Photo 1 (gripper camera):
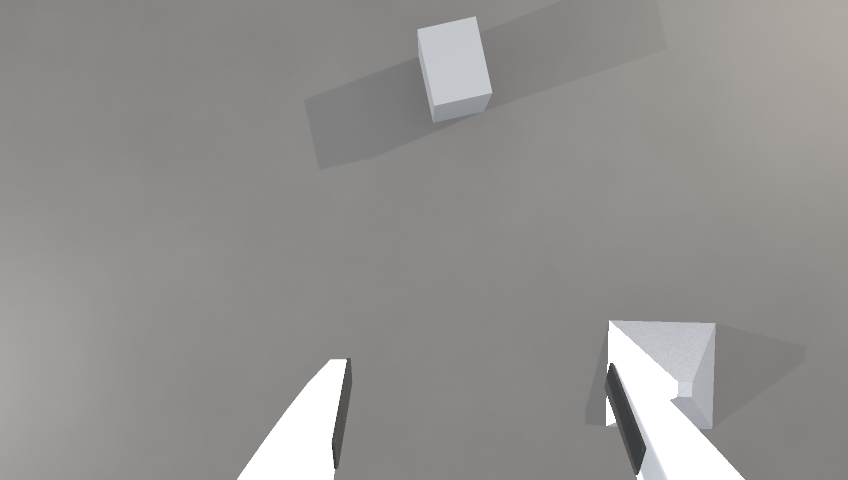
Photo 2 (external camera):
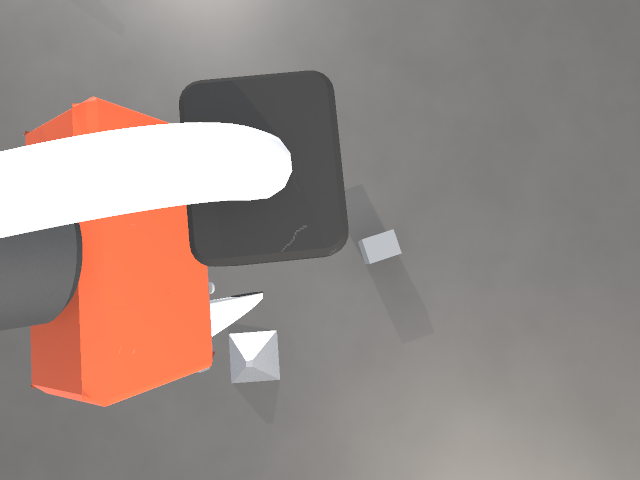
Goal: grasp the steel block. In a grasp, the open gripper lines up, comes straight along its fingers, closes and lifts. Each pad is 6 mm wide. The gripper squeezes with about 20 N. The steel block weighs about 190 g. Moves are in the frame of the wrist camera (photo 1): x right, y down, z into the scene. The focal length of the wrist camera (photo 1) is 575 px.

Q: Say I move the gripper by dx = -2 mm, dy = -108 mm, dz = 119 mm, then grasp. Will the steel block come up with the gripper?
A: Yes

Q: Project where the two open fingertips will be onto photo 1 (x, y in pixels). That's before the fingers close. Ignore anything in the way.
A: (384, 25) and (504, 27)

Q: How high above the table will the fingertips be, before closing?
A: 31 mm

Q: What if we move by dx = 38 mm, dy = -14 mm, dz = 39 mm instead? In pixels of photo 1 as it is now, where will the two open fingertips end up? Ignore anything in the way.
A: (523, 278) and (710, 282)

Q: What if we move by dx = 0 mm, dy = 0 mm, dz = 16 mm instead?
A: (362, 352) and (584, 356)

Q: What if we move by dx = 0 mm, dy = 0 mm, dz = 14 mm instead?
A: (360, 354) and (584, 358)

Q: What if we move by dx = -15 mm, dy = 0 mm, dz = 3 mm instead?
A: (275, 366) and (522, 370)

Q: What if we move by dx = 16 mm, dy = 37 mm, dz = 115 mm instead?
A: (431, 397) and (554, 400)

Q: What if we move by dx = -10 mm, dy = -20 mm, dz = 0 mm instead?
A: (295, 261) and (550, 266)
